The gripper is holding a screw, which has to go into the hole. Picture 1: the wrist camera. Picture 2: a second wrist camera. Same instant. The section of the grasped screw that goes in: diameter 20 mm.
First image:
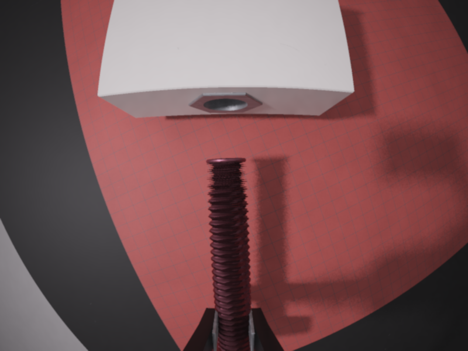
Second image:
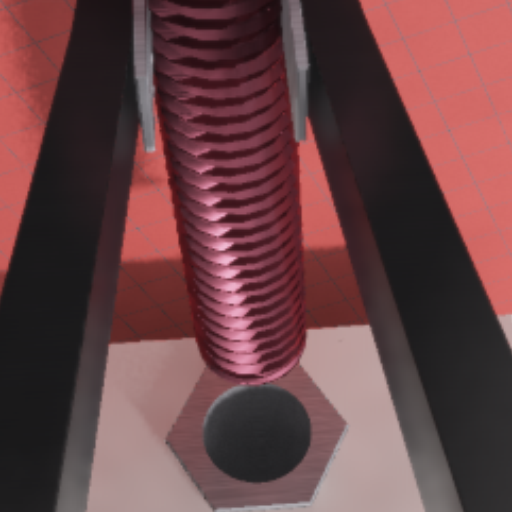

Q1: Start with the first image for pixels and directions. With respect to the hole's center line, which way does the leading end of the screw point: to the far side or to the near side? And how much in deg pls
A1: 1 deg to the near side
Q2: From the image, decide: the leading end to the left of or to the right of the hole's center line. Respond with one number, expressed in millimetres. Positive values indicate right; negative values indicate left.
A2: +0.1
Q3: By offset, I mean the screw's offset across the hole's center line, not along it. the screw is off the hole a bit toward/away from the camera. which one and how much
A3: away, 5.3 mm
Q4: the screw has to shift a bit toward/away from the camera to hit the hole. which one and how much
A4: toward, 5.3 mm
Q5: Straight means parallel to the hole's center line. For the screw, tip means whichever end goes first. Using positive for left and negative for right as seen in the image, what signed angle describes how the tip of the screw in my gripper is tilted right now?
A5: 2°
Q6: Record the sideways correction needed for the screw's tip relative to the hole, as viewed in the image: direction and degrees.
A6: Right, 2°
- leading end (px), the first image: (226, 158)
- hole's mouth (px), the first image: (225, 105)
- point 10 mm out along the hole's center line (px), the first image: (225, 125)
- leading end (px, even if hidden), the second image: (252, 339)
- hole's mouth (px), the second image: (256, 431)
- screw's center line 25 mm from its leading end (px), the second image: (243, 258)
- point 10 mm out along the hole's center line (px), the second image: (255, 406)
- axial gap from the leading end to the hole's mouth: 25.0 mm
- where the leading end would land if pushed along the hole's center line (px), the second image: (255, 406)
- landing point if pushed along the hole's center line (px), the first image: (225, 108)
